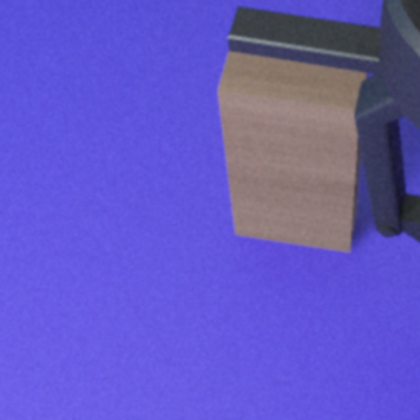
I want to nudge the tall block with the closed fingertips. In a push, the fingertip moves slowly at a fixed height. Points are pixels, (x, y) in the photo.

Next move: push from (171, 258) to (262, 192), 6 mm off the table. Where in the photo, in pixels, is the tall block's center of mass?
(294, 157)

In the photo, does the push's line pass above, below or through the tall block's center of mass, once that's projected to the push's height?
Above it

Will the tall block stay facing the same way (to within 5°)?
No.
